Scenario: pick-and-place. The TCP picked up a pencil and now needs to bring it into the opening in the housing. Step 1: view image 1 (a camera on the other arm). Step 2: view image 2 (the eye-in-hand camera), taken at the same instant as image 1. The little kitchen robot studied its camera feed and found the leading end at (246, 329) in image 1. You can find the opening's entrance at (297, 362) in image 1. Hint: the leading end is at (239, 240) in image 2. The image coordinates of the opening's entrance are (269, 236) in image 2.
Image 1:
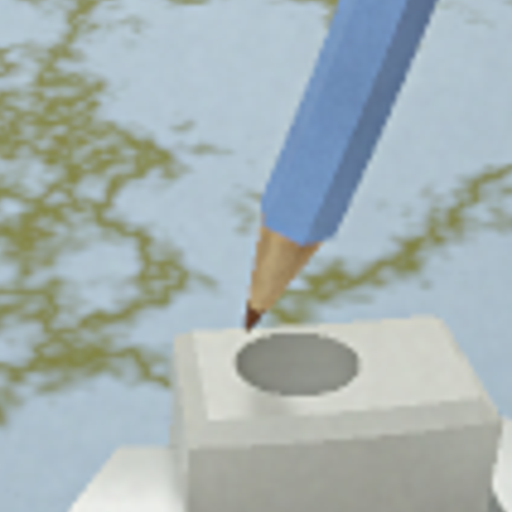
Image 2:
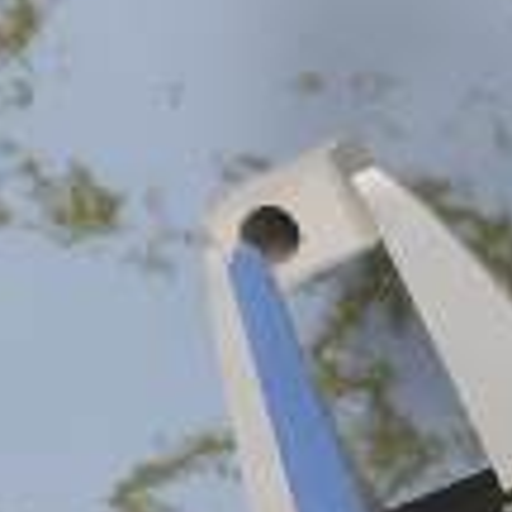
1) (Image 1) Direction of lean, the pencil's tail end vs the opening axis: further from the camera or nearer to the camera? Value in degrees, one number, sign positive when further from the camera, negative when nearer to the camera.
-12

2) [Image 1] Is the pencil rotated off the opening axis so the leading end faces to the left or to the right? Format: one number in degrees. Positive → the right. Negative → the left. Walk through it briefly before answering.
Leading end at (246, 329)
30 mm back along its center line: (336, 127)
If it were straight, that would be at (257, 92)
The difference has a component of 80.2 px to the right
At about 9.33 px/mm, that's 80.2 / 9.33 = 8.6 mm
Its tail end leans asin(8.6 / 30) = 17° that way, so its leading end points to the left
Final answer: -17

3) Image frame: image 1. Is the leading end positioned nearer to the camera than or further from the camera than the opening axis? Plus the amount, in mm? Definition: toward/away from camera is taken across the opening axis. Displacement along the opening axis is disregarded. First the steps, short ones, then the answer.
Image 1: leading end at (246, 329), opening at (297, 362)
Image 2: leading end at (239, 240), opening at (269, 236)
Let g be the gap along the axis, d the offset away from image 1's camera, and s the offset to the right in image 1
s ≈ -6.2 mm
In image 1 it looks 3.8 mm out along the axis: 0.85 g + 0.52 d + 0.01 s = 3.8
In image 2 it looks -4.5 mm across the axis (right is positive): -0.86 d + 0.51 s = -4.5
Solving: g = 3.6 mm, d = 1.6 mm
Final answer: Further, 1.6 mm

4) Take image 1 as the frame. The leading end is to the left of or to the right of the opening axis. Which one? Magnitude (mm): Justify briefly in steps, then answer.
Leading end at (246, 329), opening at (297, 362)
Gap along the axis ≈ 3.6 mm
Pushed straight in, it lands at (245, 354)
Its miss has a component of 52.7 px to the left
Scale that way ≈ 8.51 px/mm
Offset = 52.7 / 8.51 = 6.2 mm
Final answer: Left, 6.2 mm
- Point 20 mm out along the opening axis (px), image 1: (307, 212)
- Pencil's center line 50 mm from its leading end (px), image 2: (266, 321)
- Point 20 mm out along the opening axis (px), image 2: (250, 256)
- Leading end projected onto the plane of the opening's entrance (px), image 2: (243, 237)

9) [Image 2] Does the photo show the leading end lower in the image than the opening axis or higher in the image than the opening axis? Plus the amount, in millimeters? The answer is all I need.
Lower, 0.5 mm
